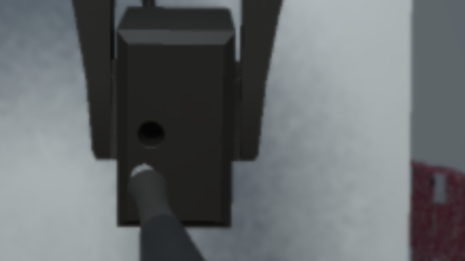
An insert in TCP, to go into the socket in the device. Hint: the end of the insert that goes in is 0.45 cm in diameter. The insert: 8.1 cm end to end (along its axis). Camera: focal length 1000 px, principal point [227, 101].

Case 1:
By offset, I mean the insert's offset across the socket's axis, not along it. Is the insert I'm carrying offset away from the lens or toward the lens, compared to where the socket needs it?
It's offset away from the lens.
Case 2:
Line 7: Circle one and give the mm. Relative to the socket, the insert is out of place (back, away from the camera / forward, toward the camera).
Back, away from the camera, 1.9 mm
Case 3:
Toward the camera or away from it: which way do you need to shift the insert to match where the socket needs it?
Toward
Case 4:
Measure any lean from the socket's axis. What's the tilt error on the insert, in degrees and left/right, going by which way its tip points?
8° left
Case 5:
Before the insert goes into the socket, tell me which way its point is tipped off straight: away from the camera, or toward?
Away
